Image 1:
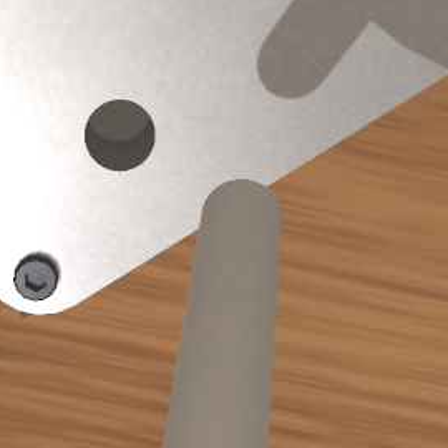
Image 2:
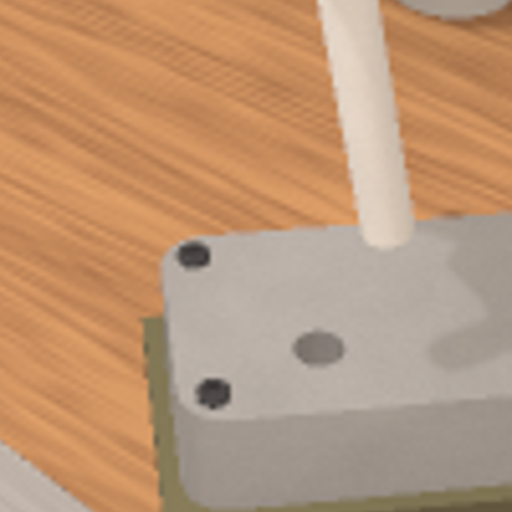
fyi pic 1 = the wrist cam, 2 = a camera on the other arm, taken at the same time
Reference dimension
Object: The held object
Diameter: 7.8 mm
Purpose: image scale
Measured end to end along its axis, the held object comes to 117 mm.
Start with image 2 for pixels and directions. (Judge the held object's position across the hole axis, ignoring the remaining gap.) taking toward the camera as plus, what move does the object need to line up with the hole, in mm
-5.9 mm

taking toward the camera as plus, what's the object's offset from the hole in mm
+5.9 mm

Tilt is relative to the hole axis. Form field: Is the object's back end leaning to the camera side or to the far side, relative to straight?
The back end leans 4° to the camera side.

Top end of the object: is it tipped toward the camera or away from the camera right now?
toward

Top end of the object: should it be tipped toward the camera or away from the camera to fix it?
away

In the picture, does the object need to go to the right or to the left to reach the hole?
It needs to go to the left.

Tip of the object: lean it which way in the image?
Left
